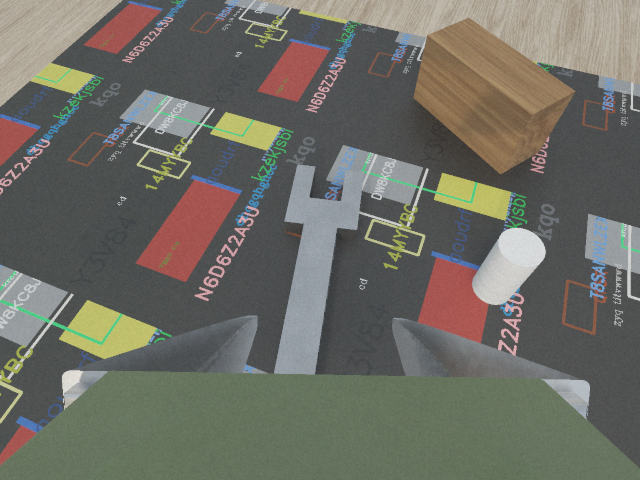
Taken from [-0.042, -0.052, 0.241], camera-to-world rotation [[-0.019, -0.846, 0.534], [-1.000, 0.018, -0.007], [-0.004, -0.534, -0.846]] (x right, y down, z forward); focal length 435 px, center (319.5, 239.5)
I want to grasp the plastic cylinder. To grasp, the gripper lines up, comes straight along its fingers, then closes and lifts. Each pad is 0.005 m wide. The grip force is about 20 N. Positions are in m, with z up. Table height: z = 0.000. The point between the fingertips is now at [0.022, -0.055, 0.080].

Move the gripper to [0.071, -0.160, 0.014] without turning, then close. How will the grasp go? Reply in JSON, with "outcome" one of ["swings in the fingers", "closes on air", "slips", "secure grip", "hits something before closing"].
{"outcome": "secure grip"}

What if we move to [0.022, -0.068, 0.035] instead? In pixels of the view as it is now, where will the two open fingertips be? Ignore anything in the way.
[297, 355] and [407, 357]

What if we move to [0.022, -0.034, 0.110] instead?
[184, 288] and [342, 291]

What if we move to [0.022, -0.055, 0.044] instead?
[267, 350] and [381, 352]
